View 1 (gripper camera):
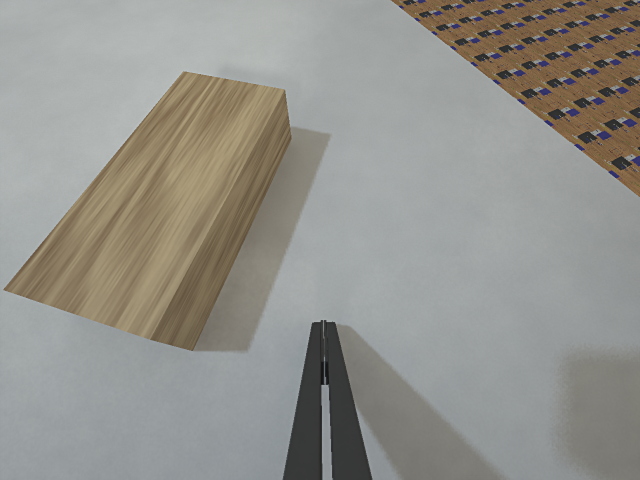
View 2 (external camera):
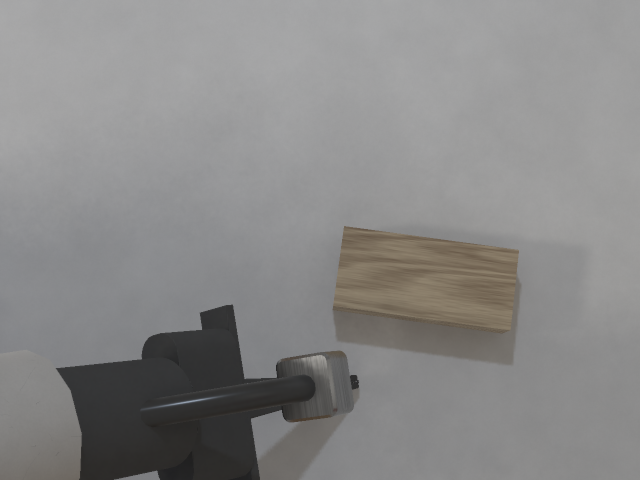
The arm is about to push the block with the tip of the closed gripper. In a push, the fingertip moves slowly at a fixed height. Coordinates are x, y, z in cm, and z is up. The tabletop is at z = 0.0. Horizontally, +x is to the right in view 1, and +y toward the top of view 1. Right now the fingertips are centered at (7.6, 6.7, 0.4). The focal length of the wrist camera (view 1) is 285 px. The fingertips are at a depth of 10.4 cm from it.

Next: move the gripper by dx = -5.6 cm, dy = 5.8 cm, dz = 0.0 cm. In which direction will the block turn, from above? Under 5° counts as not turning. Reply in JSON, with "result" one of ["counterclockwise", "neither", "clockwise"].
{"result": "neither"}
